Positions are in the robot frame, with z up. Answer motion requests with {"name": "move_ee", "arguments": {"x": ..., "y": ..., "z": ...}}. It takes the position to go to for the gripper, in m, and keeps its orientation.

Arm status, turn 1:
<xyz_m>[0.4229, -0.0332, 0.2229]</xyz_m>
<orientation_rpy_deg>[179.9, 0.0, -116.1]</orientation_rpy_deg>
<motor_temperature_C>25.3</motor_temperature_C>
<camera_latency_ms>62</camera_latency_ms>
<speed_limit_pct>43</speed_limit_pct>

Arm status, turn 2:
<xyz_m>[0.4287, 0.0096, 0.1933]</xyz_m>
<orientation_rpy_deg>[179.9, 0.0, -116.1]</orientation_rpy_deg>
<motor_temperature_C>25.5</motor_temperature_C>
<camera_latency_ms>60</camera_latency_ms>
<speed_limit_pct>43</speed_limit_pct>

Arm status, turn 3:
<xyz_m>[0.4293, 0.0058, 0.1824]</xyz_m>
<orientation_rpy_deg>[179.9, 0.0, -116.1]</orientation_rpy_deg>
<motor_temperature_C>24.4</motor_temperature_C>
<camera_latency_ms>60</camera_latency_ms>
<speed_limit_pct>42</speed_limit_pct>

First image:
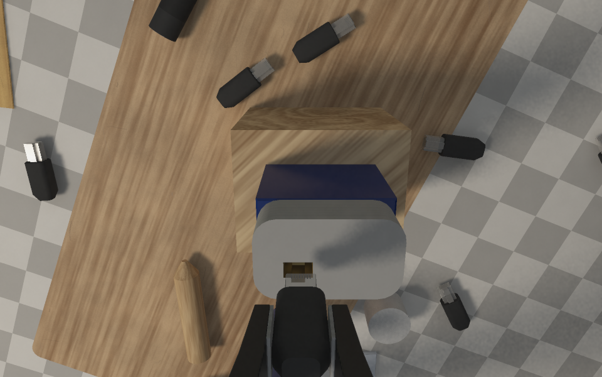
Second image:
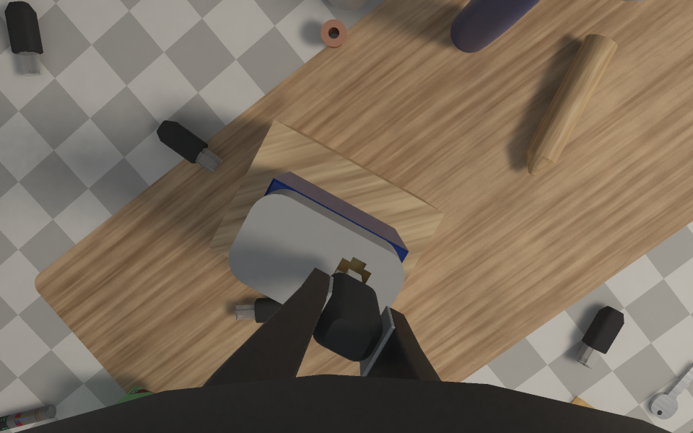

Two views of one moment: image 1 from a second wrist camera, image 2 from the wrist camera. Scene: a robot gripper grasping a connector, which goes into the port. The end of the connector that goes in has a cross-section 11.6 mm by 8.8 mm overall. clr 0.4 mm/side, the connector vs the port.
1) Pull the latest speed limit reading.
42%
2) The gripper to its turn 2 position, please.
{"name": "move_ee", "arguments": {"x": 0.4287, "y": 0.0096, "z": 0.1933}}
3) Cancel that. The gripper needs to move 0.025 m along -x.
{"name": "move_ee", "arguments": {"x": 0.4043, "y": 0.0058, "z": 0.1824}}
